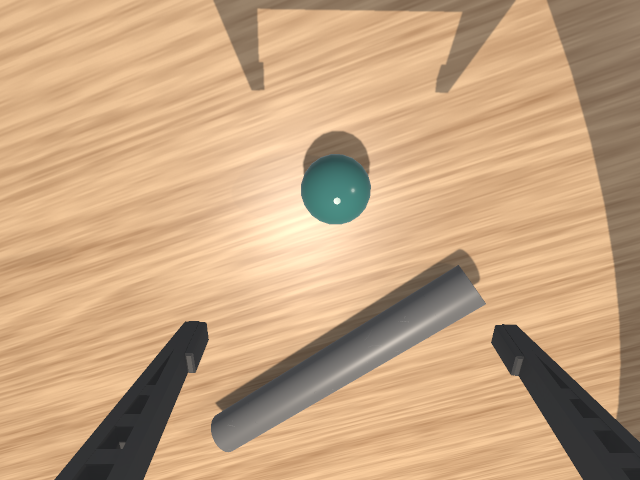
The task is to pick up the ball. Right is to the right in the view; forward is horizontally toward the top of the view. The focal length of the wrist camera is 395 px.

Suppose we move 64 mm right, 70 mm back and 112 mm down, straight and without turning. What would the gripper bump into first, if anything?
Nothing

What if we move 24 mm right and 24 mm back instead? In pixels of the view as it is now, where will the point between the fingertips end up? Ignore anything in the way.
[421, 392]

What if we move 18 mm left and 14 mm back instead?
[292, 368]
